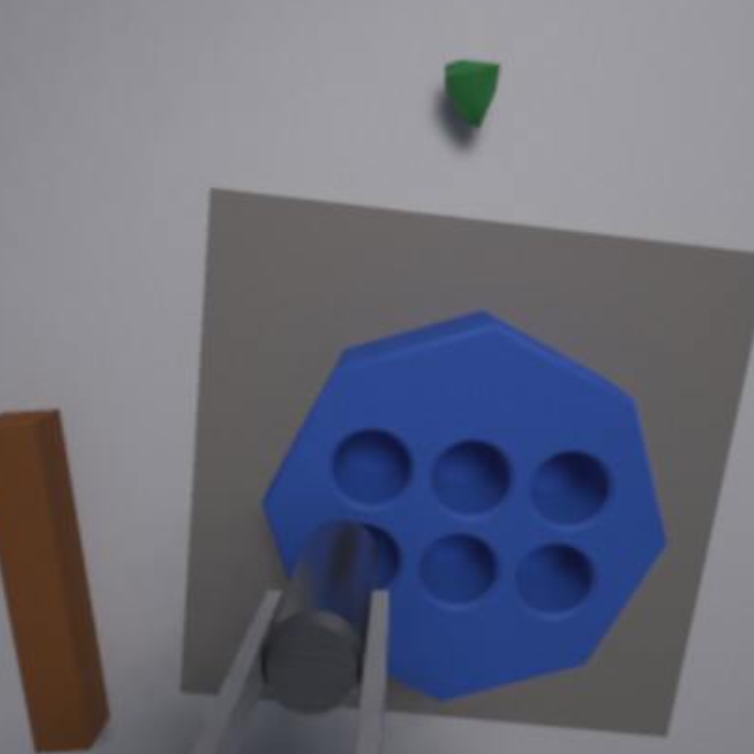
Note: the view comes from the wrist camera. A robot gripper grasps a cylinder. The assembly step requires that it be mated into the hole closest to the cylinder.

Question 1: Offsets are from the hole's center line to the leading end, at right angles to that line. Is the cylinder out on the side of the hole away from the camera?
No
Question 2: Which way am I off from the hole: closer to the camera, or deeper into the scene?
Closer to the camera.
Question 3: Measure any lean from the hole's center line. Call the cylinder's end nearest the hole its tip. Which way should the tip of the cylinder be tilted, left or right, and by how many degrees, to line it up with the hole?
Left, 2 degrees
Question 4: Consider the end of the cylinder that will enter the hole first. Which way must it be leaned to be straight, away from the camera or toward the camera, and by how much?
Toward the camera, 8°
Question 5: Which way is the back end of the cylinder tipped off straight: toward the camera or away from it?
The back end is tipped toward the camera.
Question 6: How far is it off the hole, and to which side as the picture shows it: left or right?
6.9 mm to the left
